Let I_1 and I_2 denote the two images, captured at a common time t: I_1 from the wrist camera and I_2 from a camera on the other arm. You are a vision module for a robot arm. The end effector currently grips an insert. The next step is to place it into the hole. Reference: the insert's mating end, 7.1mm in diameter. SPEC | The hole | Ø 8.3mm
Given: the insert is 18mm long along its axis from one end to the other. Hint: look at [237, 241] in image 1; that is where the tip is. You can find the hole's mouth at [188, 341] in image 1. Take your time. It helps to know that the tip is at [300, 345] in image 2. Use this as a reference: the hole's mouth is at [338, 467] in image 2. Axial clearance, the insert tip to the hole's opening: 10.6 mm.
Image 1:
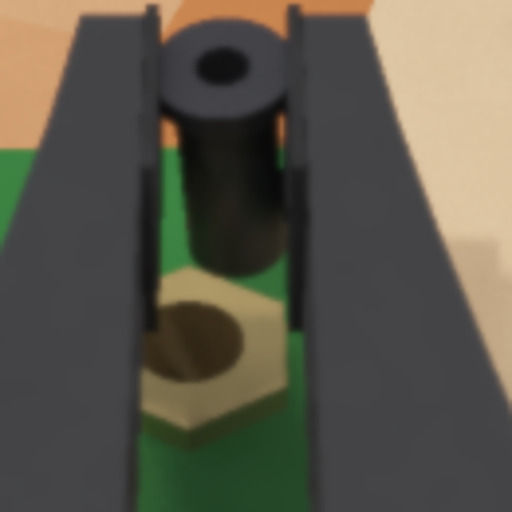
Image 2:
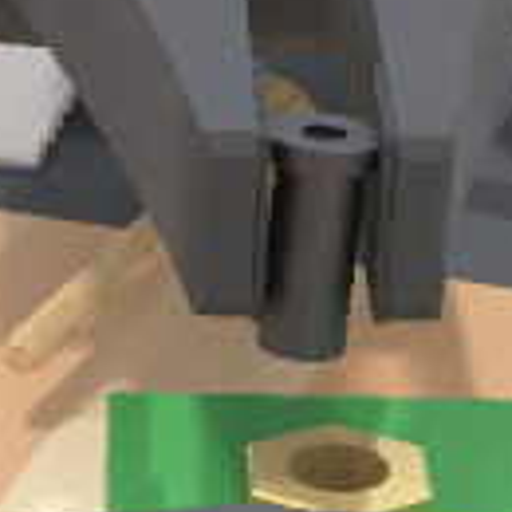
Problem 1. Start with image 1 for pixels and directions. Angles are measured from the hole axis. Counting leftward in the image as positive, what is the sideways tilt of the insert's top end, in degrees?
3°
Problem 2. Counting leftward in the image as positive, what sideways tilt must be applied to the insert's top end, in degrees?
-3°
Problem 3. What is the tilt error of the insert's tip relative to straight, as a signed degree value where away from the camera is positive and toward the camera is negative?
+4°
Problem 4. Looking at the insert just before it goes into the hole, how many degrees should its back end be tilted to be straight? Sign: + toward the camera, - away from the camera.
-4°
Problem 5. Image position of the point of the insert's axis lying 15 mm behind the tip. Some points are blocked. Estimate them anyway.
[224, 94]
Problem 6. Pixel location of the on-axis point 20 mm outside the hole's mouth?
[186, 141]
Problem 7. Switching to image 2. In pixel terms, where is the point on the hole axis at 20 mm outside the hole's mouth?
[352, 238]
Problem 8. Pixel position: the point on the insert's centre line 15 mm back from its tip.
[321, 164]
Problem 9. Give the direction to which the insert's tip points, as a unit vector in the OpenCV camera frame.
[-0.10, 0.93, 0.36]
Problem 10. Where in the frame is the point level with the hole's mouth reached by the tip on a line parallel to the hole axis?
[293, 465]
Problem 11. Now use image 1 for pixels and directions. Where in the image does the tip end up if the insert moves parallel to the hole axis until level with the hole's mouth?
[236, 343]
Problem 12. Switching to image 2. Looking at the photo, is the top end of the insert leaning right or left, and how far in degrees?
Right, 3°
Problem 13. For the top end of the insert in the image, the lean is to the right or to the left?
right
